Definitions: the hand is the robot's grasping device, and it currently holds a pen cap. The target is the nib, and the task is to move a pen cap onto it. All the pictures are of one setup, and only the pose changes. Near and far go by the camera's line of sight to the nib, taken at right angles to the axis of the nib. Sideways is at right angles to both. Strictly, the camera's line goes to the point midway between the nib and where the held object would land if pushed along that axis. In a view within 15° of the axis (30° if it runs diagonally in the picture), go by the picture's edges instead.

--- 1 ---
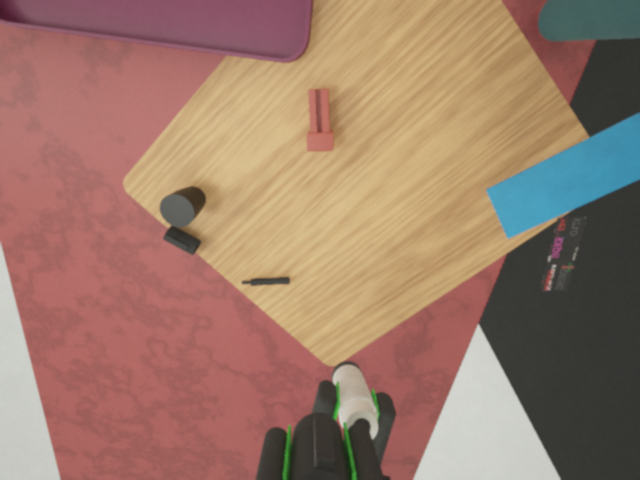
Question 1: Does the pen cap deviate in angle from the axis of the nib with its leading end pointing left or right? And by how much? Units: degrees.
0.0 degrees

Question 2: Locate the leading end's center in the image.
(317, 437)

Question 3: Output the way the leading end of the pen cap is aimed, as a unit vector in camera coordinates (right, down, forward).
[-0.05, 0.03, 1.00]

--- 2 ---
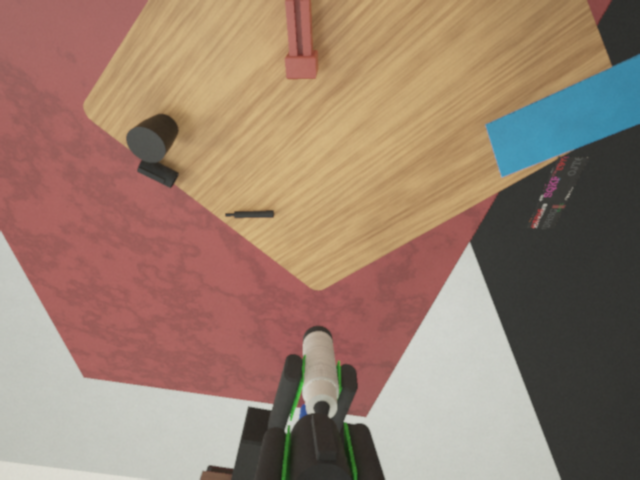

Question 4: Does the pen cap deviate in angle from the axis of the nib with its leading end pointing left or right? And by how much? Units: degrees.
3.3 degrees left

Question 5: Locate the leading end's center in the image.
(314, 438)

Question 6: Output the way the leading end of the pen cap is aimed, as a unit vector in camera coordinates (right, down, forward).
[-0.10, 0.09, 0.99]

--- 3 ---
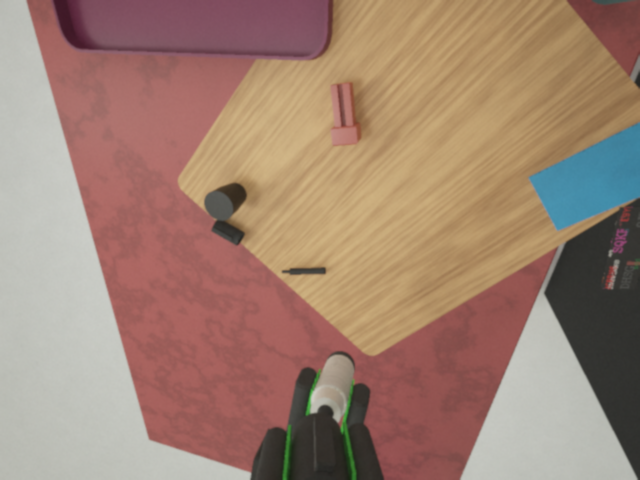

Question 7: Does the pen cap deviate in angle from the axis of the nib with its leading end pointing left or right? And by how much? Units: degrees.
11.5 degrees left

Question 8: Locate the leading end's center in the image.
(317, 436)

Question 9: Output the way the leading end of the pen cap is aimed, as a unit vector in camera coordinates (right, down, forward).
[-0.05, 0.00, 1.00]

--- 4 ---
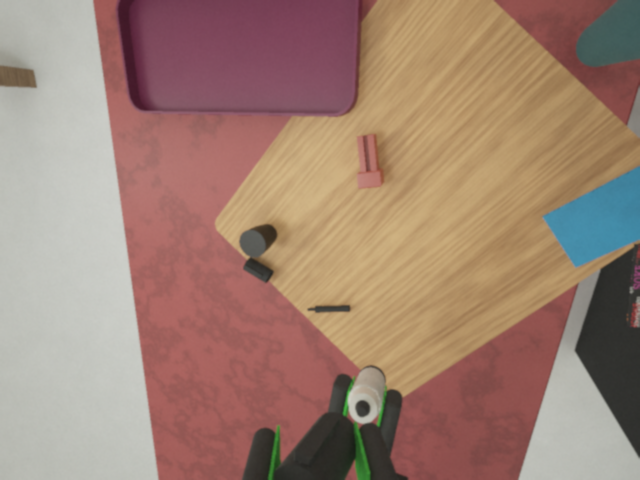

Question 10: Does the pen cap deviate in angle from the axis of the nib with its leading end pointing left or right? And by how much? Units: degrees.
5.9 degrees right

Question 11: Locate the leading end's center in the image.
(336, 437)

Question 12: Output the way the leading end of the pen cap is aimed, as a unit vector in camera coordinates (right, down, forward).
[0.36, 0.04, 0.93]

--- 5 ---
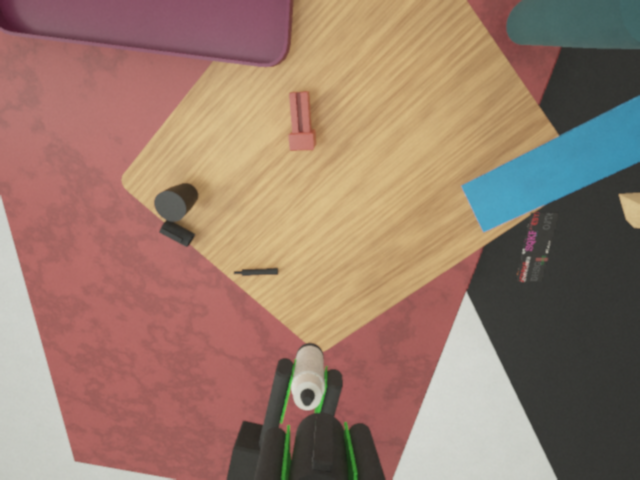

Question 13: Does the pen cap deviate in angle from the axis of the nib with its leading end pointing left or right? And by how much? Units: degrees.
2.1 degrees right

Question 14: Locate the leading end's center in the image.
(320, 436)

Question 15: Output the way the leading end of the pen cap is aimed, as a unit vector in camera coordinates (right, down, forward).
[0.01, 0.01, 1.00]

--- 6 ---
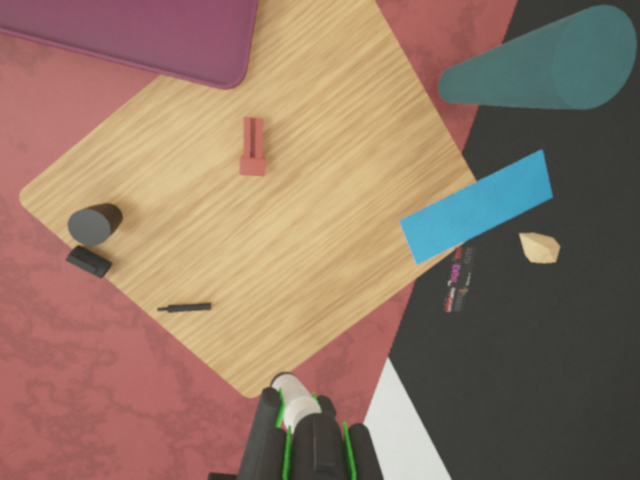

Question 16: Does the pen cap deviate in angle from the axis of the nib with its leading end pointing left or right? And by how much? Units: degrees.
14.2 degrees right

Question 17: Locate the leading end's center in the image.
(317, 436)

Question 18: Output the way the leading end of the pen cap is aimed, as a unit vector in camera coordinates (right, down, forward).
[-0.05, 0.00, 1.00]

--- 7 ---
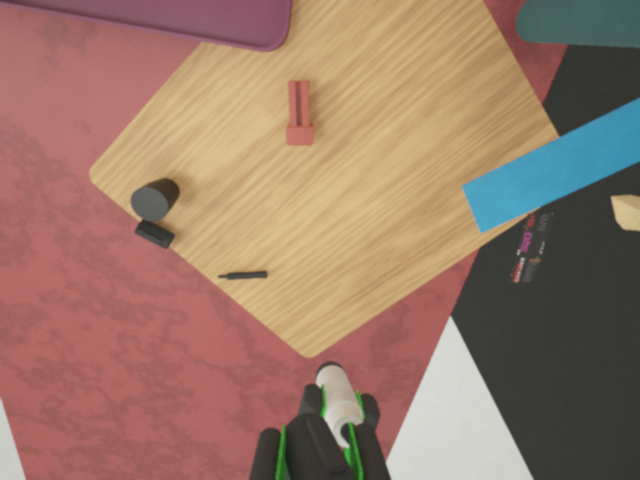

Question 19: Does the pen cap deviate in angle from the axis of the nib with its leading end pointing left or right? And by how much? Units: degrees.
8.7 degrees left

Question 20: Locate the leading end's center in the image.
(305, 437)

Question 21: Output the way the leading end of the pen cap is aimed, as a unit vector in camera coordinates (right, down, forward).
[-0.28, -0.02, 0.96]

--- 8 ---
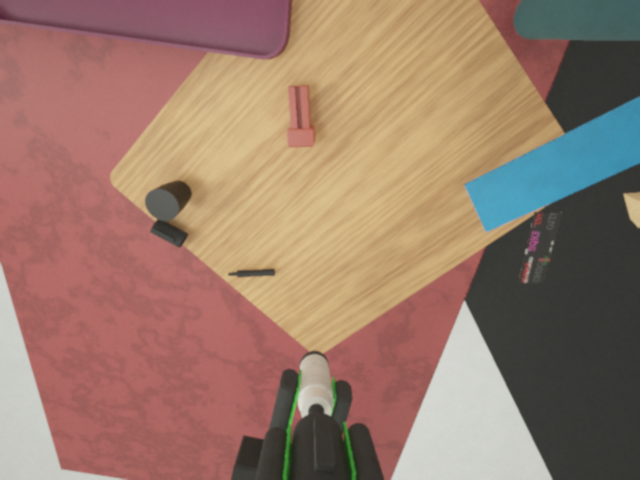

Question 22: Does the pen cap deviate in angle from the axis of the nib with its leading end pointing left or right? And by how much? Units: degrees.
0.0 degrees

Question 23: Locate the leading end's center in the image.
(317, 436)

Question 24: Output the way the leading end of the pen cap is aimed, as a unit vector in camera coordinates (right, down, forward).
[-0.05, 0.00, 1.00]
